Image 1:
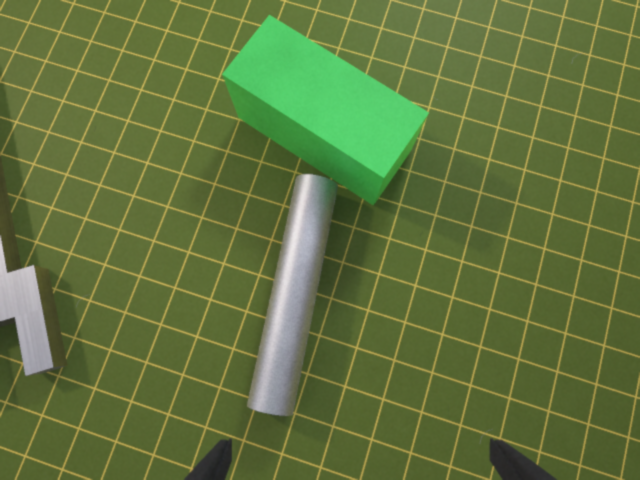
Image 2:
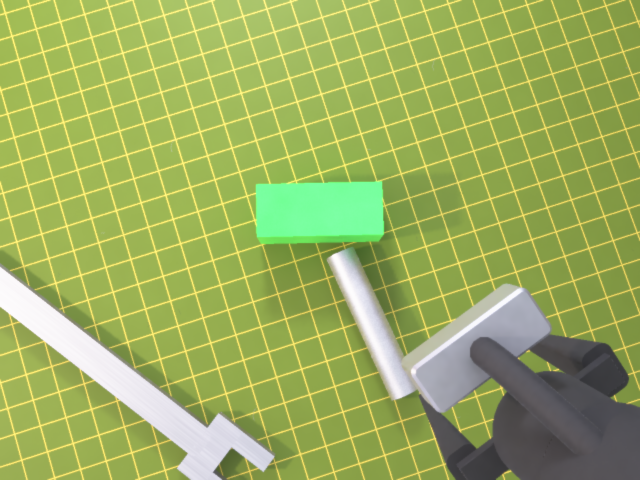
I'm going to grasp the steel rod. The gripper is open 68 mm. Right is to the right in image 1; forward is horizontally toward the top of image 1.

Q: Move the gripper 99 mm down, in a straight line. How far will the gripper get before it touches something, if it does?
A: All the way
